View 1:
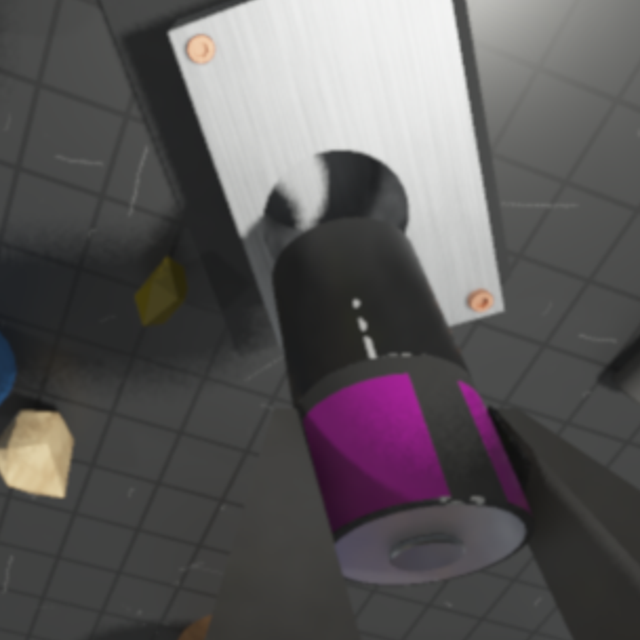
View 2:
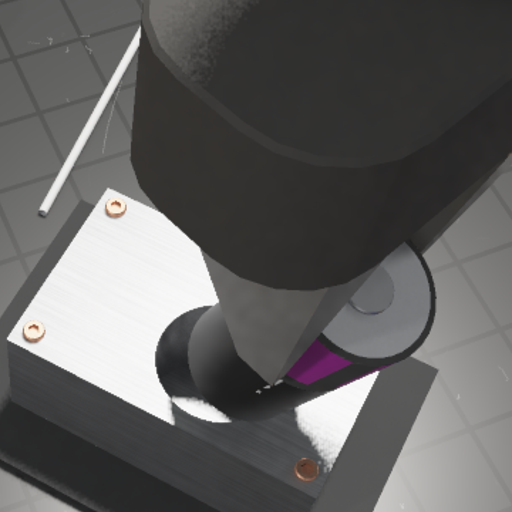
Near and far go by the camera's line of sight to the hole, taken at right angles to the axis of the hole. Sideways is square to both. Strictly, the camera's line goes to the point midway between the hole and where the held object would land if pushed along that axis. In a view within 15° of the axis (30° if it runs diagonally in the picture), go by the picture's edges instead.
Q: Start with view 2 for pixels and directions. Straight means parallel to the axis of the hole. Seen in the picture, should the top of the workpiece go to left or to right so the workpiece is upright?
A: left
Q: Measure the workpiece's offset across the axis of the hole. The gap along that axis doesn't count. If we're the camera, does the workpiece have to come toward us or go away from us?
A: away from us
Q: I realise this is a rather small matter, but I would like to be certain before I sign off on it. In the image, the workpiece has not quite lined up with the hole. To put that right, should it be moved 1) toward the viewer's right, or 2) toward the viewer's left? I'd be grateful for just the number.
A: 2
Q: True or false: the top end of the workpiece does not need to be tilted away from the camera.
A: False
